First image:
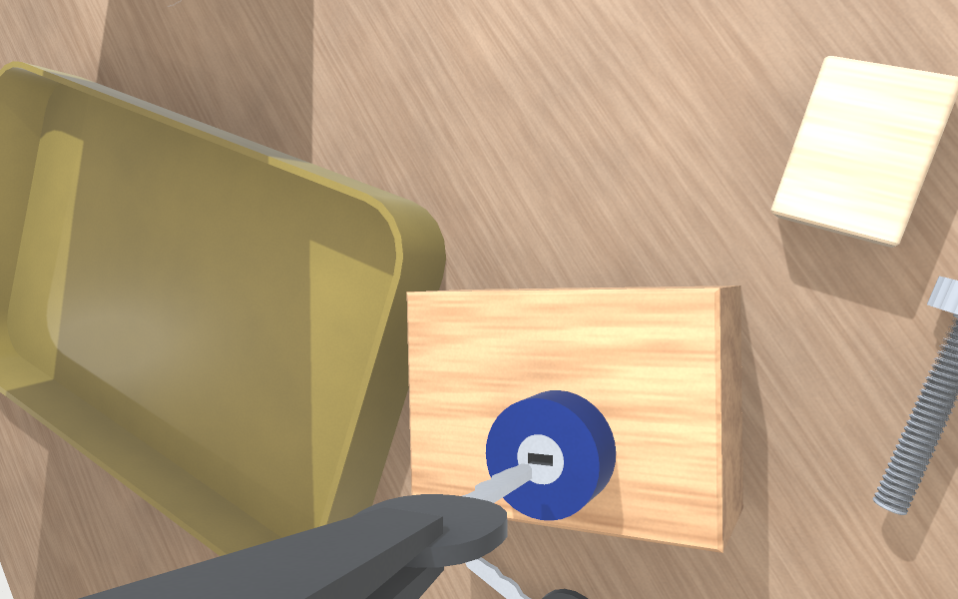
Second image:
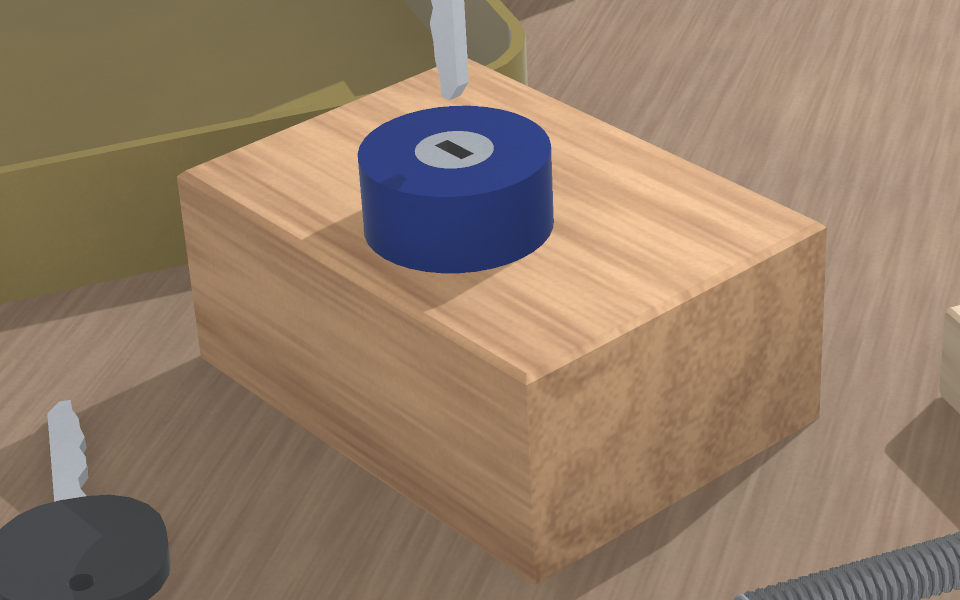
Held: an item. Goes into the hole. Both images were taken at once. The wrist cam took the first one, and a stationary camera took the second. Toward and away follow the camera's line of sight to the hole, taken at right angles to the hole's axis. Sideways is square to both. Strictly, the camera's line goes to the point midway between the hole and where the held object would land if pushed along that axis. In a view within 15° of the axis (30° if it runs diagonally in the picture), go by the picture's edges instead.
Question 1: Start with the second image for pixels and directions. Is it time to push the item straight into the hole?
Yes. It's lined up and straight, so slide it straight in.
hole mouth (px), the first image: (540,459)
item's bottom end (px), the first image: (525,468)
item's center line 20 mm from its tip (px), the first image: (485,492)
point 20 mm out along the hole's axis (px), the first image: (504,480)
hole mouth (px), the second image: (454,149)
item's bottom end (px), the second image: (451,96)
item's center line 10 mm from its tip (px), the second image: (447,35)
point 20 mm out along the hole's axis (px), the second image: (447,30)
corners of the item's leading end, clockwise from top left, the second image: (441,96), (452,91), (460,95), (449,100)
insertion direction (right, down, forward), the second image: [0.05, 0.85, 0.52]
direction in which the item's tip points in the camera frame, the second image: [0.05, 0.85, 0.52]
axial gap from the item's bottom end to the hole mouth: 9.2 mm
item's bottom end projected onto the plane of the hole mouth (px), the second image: (454,149)
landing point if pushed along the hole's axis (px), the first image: (540,459)
